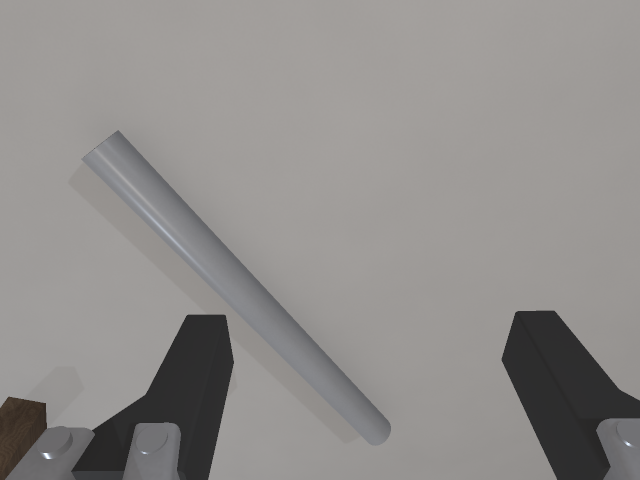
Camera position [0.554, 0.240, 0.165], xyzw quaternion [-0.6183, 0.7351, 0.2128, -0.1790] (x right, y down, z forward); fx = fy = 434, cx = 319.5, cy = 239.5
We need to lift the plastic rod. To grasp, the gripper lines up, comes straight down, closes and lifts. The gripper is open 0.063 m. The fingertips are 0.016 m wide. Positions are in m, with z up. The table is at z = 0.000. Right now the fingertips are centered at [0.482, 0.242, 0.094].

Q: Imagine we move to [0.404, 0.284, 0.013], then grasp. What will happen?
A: It slips out of the fingers as they lift.

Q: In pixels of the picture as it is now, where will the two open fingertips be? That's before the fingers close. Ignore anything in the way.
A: [219, 343] and [348, 341]

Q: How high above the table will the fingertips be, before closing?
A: 0.013 m
